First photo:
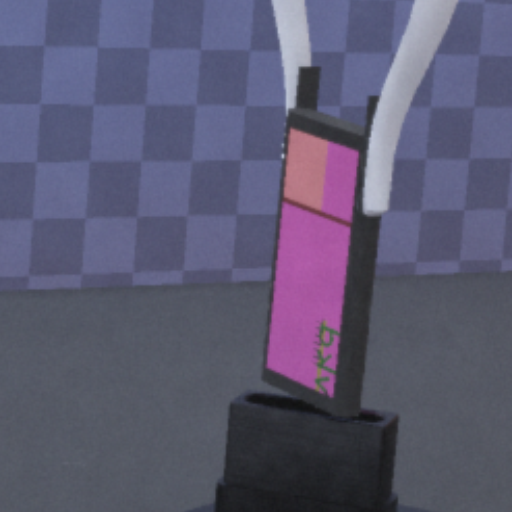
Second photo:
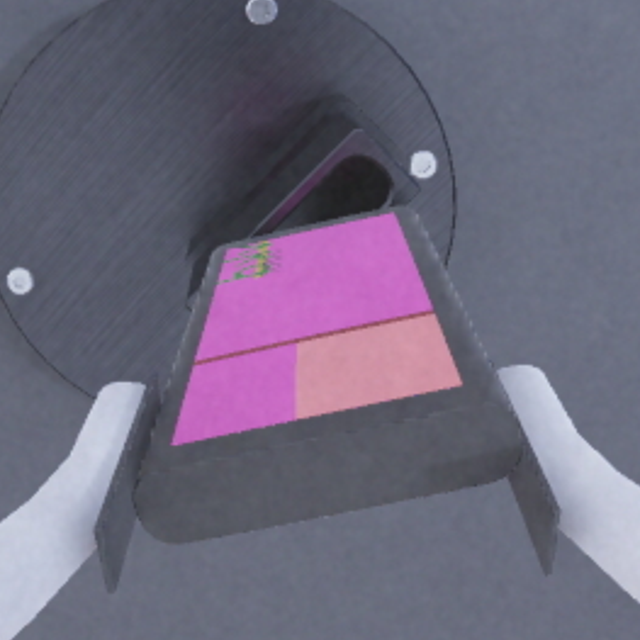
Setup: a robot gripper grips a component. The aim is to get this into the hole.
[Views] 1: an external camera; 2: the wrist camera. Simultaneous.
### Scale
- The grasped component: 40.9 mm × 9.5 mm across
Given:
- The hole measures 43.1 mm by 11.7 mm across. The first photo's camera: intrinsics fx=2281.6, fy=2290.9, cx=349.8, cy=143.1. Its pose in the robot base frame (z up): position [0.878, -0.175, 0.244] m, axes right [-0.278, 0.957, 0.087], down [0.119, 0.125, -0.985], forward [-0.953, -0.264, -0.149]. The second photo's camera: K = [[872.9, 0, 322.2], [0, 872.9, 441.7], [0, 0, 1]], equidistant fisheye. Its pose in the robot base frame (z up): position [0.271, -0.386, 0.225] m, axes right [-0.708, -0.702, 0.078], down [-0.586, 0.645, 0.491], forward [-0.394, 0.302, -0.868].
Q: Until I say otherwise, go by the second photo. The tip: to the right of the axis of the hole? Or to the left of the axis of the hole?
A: right
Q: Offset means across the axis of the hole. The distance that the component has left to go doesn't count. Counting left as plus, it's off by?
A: -2.7 mm
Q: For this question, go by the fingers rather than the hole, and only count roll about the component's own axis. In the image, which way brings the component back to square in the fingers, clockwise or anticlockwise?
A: clockwise
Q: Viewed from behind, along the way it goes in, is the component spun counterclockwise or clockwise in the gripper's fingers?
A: counterclockwise
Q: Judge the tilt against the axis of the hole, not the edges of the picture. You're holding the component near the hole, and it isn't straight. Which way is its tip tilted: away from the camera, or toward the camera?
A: away
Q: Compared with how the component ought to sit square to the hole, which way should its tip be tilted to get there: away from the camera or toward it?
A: Toward it
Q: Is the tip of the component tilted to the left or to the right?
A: The tip is tilted to the right.
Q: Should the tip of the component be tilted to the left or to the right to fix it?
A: The tip should be tilted to the left.
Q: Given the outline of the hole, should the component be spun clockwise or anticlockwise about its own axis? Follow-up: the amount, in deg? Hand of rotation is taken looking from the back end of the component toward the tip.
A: anticlockwise, 33°
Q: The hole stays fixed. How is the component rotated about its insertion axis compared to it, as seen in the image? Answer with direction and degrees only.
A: clockwise 33 degrees
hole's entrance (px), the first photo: (314, 407)
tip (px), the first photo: (309, 396)
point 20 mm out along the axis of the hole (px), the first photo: (320, 343)
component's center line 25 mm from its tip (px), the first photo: (317, 317)
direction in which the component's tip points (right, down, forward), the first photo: [-0.10, 0.97, 0.21]
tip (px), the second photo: (315, 247)
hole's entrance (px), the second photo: (300, 246)
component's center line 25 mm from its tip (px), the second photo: (317, 289)
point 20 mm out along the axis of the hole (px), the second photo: (307, 279)
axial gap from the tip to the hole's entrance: 2.9 mm
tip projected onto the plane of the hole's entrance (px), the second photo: (314, 243)
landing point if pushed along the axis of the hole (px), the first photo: (308, 405)
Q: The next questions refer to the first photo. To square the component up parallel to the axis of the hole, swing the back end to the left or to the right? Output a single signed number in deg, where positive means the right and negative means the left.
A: -1
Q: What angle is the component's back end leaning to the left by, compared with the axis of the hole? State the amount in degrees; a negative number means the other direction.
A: -1
